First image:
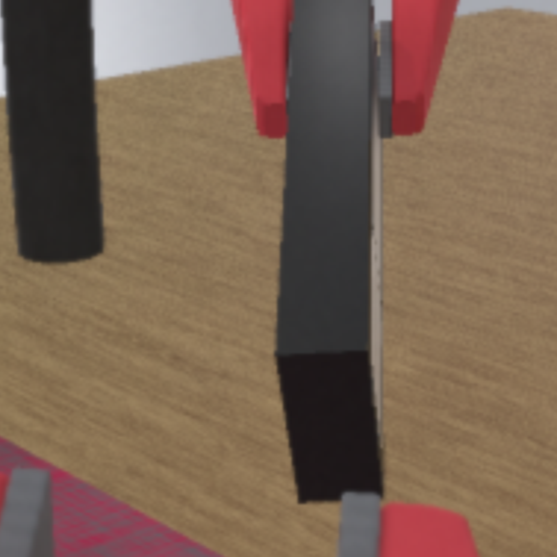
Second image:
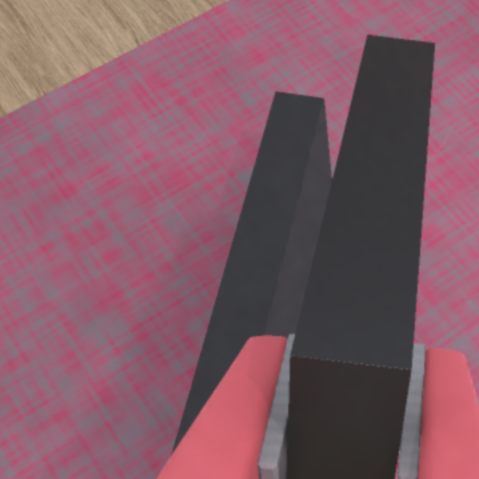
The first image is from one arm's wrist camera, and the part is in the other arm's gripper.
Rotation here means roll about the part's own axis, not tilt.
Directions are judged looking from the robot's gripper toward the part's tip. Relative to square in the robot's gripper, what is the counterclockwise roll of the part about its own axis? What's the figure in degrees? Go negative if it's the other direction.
-3.2
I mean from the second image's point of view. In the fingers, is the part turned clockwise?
yes
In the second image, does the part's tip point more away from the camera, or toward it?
away
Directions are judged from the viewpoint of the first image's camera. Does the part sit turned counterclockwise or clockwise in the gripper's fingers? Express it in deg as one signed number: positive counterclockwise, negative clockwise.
3.2
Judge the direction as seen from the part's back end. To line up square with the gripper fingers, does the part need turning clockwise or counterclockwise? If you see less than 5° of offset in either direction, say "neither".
neither
